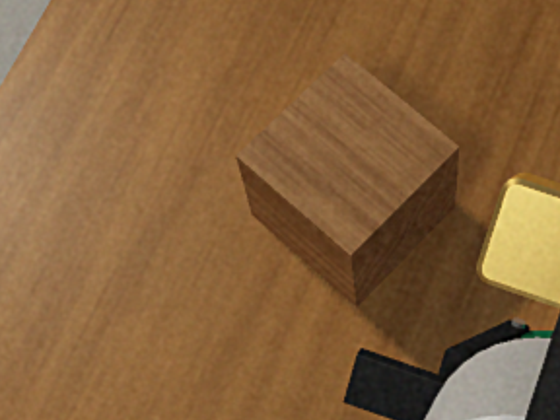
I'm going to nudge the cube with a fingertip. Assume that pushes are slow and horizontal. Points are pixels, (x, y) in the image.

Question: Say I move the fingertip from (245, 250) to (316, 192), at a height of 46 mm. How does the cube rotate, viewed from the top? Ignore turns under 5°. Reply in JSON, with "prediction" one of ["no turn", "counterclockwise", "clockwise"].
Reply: {"prediction": "no turn"}
